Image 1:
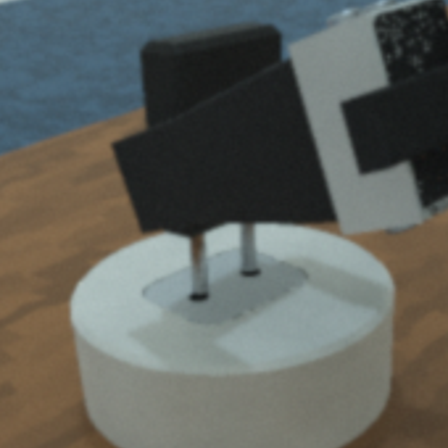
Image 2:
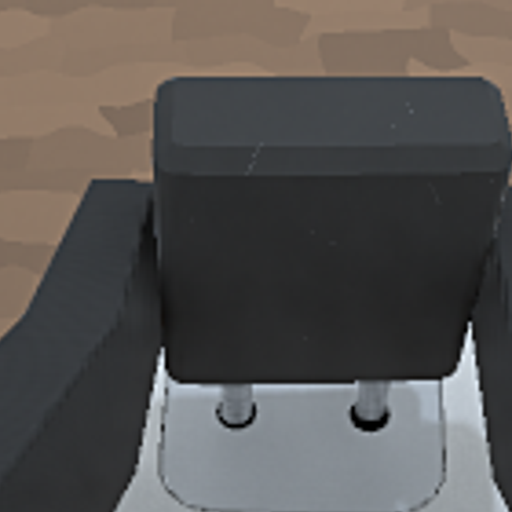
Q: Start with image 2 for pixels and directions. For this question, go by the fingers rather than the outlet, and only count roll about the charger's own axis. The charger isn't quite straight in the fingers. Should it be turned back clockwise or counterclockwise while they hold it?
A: It should be turned back clockwise, 5 degrees.
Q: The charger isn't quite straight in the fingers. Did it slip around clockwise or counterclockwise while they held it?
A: It slipped around counterclockwise, 5 degrees.
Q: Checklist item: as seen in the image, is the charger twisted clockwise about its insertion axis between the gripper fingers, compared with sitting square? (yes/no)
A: No
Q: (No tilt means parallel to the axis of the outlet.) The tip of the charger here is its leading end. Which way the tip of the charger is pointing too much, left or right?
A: It points too much to the left.
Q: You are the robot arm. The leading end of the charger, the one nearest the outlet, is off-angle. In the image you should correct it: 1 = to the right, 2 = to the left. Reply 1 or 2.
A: 1
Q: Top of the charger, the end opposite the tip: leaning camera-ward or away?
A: Away
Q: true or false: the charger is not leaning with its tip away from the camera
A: true
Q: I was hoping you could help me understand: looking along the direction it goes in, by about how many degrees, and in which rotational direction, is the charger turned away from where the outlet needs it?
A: 5° counterclockwise
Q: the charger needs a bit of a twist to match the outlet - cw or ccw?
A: cw
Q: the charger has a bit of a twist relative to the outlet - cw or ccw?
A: ccw
